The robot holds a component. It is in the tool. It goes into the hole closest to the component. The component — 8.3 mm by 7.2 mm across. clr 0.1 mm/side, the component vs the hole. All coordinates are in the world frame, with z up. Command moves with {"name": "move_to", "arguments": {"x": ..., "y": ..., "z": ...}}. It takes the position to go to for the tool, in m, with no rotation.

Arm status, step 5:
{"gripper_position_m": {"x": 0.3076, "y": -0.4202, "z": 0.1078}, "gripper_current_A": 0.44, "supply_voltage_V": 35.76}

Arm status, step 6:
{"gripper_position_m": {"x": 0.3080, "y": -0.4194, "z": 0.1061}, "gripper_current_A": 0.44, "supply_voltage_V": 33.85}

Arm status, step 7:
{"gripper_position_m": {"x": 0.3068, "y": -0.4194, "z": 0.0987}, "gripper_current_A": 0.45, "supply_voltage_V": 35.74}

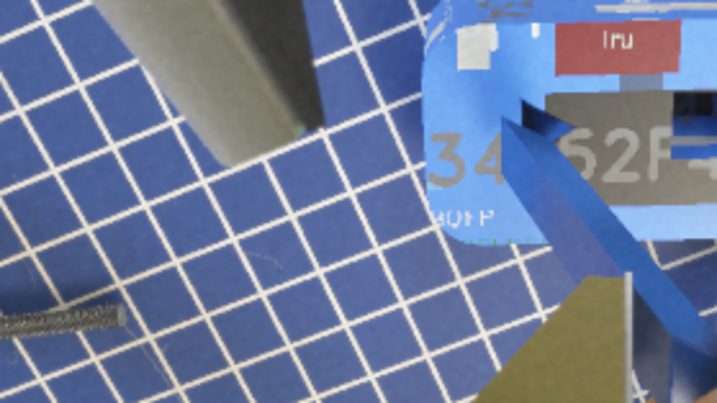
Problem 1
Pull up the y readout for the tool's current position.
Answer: -0.4194
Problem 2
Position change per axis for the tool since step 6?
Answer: {"x": -0.0012, "y": 0.0000, "z": -0.0074}
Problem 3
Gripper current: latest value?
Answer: 0.45 A
